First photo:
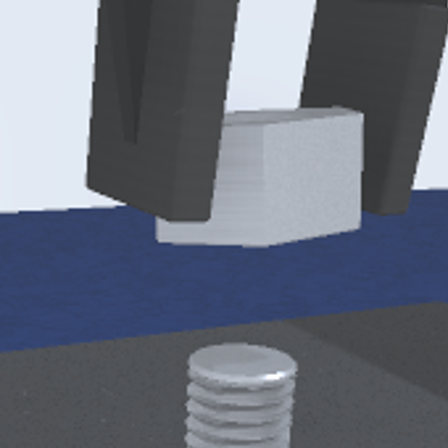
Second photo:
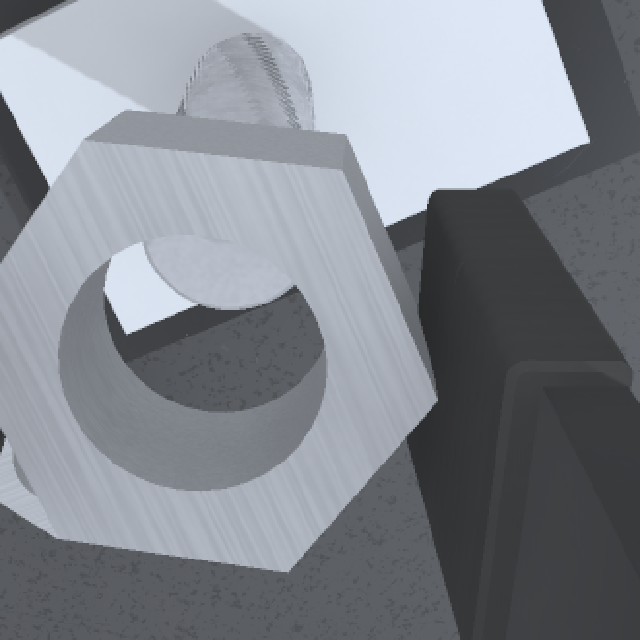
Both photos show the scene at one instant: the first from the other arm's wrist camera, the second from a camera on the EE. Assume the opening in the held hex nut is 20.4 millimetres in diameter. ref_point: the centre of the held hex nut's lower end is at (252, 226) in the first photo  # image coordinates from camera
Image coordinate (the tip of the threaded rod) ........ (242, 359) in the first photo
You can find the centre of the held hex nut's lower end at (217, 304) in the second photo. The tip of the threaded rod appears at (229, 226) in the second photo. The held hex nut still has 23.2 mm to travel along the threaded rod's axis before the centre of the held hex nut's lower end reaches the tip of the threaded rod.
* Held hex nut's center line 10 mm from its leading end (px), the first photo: (251, 163)
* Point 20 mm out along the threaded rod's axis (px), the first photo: (250, 245)
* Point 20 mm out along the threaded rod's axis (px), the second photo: (218, 290)
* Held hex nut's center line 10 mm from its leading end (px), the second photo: (202, 339)
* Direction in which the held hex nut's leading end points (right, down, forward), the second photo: [0.13, -0.34, 0.93]
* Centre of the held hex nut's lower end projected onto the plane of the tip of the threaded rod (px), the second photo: (229, 228)
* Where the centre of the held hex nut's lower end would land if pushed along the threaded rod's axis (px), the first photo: (243, 359)

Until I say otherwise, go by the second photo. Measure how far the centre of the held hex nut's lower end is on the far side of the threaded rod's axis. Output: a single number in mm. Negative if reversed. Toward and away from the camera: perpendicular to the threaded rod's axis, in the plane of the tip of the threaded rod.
0.2

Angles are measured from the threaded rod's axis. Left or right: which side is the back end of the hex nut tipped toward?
Left

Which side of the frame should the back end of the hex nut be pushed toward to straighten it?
Right

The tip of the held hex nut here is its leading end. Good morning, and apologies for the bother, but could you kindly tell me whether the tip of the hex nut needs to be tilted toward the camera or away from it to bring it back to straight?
Toward

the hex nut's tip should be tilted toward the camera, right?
yes

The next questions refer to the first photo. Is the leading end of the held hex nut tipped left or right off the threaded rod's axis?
Right

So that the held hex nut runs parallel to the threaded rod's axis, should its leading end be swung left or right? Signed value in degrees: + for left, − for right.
5
